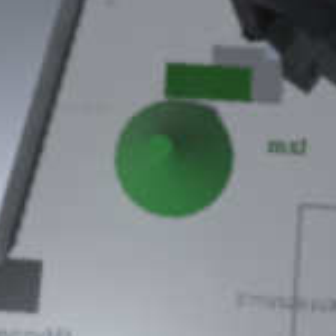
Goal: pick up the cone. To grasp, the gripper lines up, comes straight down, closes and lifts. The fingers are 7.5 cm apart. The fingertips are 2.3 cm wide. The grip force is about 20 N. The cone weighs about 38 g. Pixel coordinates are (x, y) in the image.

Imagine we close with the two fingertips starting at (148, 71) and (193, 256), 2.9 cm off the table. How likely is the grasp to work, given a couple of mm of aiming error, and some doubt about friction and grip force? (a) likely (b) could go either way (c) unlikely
a
